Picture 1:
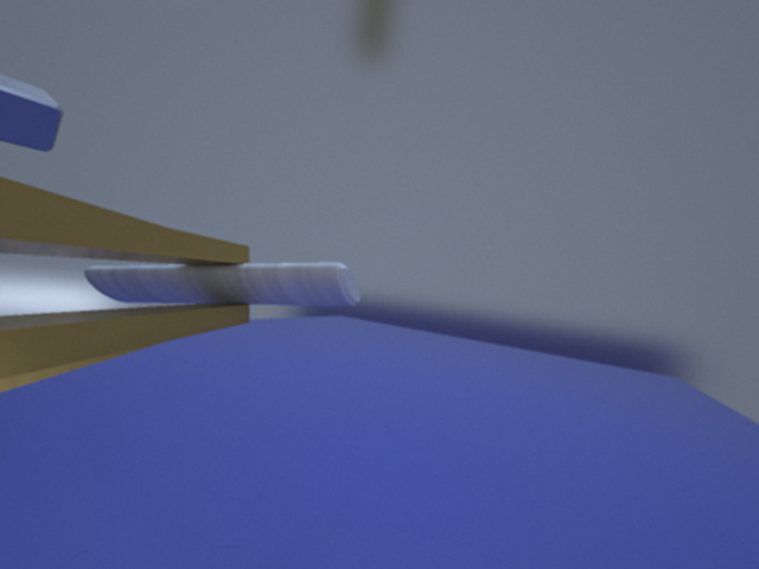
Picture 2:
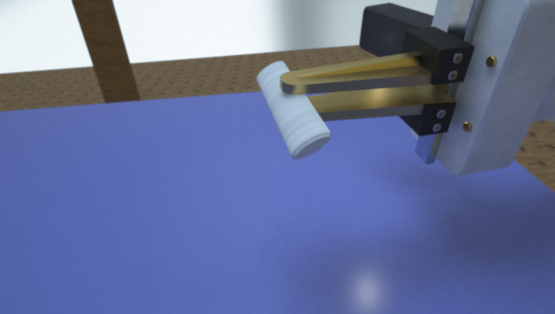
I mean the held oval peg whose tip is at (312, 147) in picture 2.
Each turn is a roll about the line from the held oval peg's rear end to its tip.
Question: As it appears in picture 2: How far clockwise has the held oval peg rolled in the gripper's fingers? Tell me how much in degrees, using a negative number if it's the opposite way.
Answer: -30
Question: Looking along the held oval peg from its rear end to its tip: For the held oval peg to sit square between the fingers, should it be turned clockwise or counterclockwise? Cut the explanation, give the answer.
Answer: counterclockwise
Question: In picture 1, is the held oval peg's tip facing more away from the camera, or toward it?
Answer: away
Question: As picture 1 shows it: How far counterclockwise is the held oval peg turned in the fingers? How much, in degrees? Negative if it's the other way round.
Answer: -30
